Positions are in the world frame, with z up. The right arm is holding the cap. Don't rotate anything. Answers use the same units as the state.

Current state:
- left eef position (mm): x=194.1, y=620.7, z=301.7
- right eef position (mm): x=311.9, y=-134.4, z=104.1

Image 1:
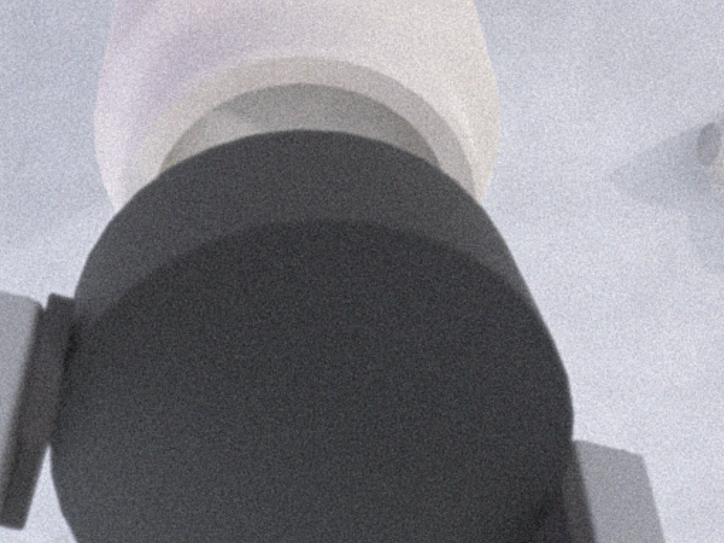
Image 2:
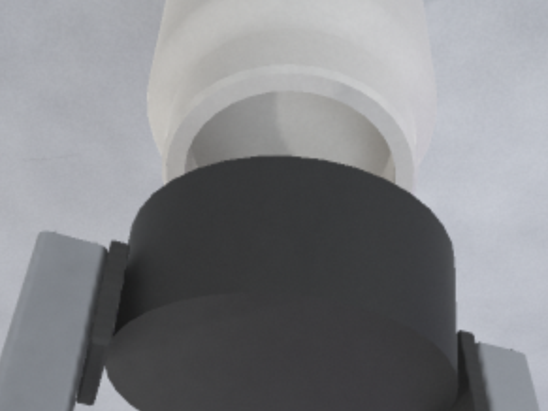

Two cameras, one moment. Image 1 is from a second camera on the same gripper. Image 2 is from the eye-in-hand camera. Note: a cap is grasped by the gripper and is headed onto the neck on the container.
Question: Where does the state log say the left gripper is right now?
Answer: x=194.1, y=620.7, z=301.7
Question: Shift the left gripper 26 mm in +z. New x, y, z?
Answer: x=194.1, y=620.7, z=327.7
